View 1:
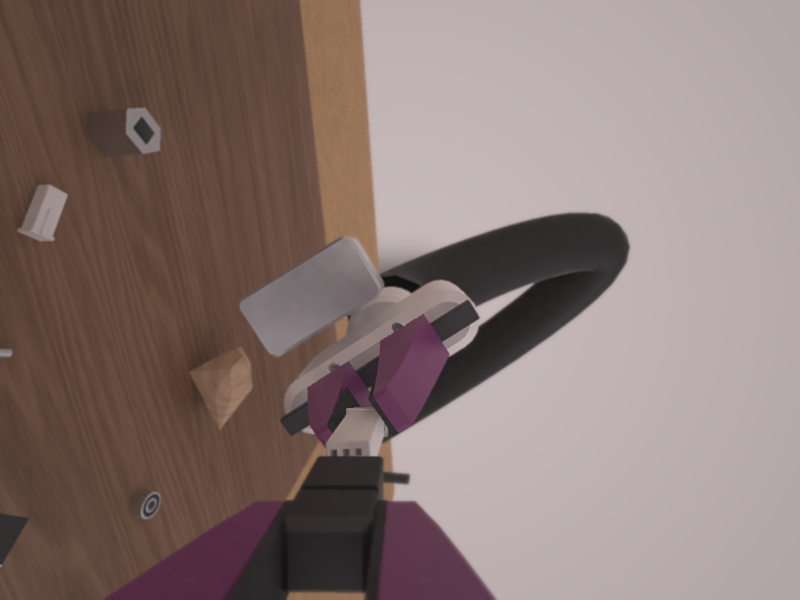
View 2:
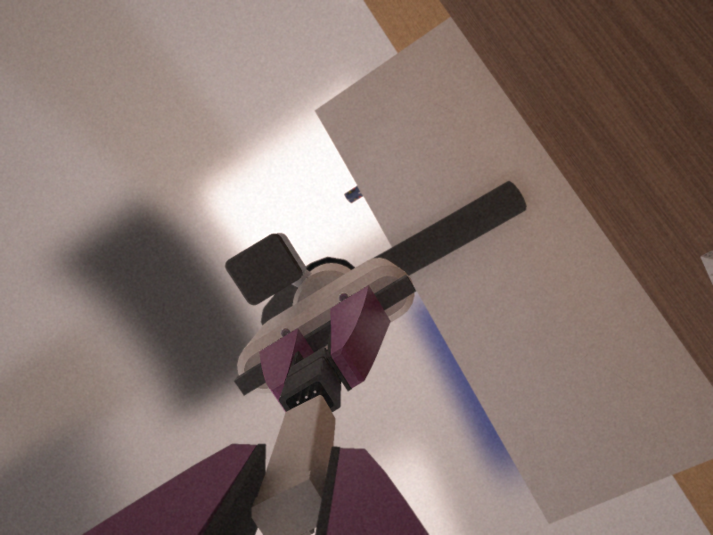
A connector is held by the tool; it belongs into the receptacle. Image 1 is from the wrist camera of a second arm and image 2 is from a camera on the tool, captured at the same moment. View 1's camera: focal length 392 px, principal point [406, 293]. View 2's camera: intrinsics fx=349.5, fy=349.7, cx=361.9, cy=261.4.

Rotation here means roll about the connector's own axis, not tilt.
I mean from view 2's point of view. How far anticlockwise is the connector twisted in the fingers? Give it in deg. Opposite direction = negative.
+29
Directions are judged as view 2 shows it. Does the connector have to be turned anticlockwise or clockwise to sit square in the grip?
clockwise
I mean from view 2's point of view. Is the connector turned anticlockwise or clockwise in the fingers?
anticlockwise
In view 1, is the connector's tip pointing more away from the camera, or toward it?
toward
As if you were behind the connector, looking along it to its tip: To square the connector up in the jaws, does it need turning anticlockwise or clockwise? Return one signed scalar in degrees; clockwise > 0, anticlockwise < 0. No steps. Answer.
+29
